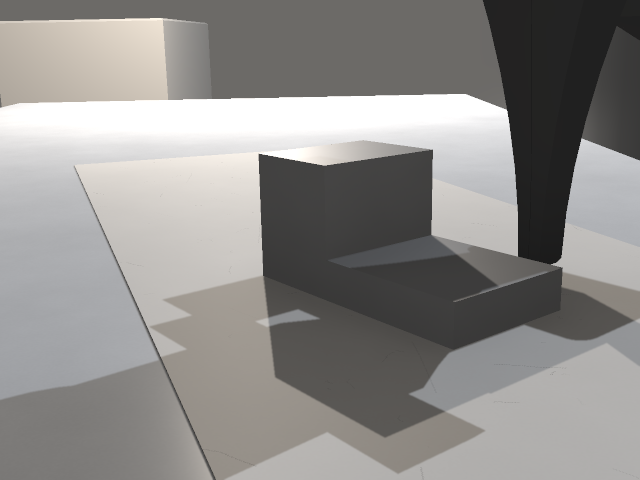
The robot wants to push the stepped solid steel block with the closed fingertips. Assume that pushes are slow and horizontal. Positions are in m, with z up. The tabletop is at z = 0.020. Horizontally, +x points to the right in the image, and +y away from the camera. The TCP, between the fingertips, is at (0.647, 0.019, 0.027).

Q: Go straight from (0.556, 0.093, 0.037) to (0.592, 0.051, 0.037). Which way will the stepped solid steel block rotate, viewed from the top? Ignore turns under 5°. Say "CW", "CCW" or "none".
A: CW
